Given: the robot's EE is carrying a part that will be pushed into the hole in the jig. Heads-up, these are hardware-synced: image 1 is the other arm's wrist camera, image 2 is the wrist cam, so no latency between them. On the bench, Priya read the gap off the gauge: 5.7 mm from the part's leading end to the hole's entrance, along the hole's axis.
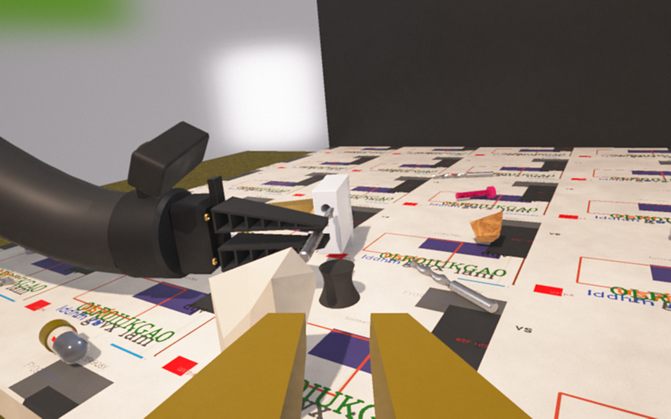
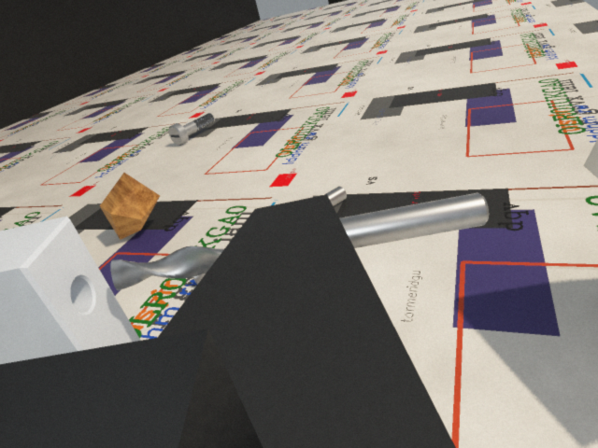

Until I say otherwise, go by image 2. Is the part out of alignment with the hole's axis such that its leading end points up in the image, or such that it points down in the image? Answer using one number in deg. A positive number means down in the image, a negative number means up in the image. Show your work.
Leading end at (115, 275)
50 mm back along its center line: (313, 239)
If it were straight, that would be at (312, 234)
The difference has a component of 4.7 px down in the image
At about 4.19 px/mm, that's 4.7 / 4.19 = 1.1 mm
Its rear end leans asin(1.1 / 50) = 1° that way, so its leading end points up in the image
So: -1
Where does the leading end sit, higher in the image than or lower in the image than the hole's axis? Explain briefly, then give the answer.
Leading end at (115, 275), hole at (83, 294)
Gap along the axis ≈ 5.7 mm
Pushed straight in, it lands at (93, 279)
Its miss has a component of 12.7 px up in the image
Scale that way ≈ 4.11 px/mm
Offset = 12.7 / 4.11 = 3.1 mm
So: higher
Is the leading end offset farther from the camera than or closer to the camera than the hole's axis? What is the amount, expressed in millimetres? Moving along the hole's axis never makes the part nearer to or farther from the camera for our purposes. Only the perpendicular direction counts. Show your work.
Image 2: leading end at (115, 275), hole at (83, 294)
Image 1: leading end at (331, 211), hole at (325, 209)
Let g be the gap along the axis, d the offset away from image 2's camera, and s the offset downward in image 2
s ≈ -3.1 mm
In image 2 it looks 7.5 mm out along the axis: 0.84 g + 0.55 d + 0.01 s = 7.5
In image 1 it looks 4.8 mm across the axis (right is positive): 0.99 d + 0.11 s = 4.8
Solving: g = 5.6 mm, d = 5.2 mm
So: farther, 5.2 mm
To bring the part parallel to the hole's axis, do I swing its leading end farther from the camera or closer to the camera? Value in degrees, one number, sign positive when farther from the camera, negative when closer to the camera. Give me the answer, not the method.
1
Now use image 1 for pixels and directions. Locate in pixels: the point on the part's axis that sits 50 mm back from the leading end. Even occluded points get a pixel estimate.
(318, 234)
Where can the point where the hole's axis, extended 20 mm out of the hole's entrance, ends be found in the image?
(320, 216)
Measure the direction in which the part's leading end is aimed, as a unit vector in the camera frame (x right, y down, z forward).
[0.18, -0.32, 0.93]
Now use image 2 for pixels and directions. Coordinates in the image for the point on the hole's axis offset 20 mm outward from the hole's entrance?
(163, 278)
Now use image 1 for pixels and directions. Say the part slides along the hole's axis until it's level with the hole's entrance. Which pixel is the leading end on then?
(332, 209)
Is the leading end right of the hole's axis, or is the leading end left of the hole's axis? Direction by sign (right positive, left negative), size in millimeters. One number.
6.0
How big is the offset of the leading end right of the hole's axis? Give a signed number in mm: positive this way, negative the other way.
6.0
